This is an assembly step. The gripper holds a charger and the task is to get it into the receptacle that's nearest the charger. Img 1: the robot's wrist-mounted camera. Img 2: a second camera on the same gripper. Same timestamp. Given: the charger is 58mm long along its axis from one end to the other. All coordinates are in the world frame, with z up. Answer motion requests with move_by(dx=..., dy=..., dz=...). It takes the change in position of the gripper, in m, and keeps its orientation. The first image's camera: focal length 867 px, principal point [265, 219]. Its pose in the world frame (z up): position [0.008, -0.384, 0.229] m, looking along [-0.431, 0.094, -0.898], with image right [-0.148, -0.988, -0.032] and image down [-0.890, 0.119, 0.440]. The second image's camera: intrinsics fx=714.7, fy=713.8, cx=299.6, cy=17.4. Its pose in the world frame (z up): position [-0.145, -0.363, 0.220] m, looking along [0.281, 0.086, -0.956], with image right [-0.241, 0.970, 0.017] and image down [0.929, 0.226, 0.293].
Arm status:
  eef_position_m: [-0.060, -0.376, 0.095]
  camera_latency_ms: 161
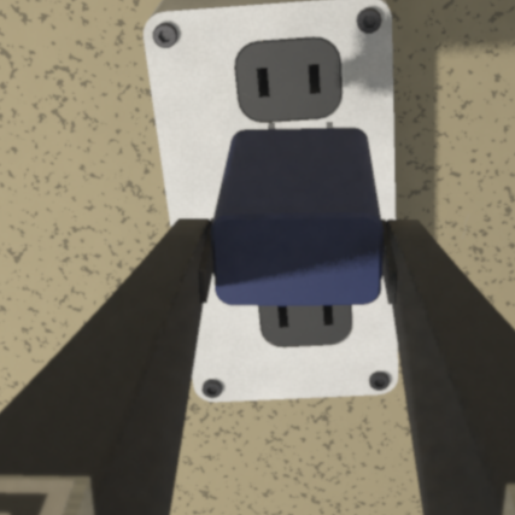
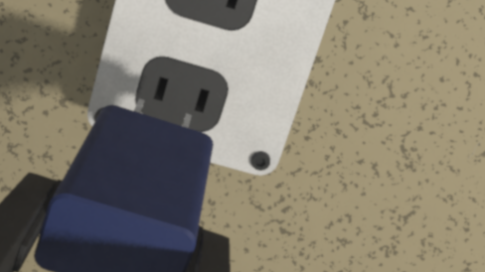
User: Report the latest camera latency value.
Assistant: 161 ms

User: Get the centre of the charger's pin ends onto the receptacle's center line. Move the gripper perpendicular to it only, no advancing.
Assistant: move_by(dx=0.005, dy=0.002, dz=0.000)
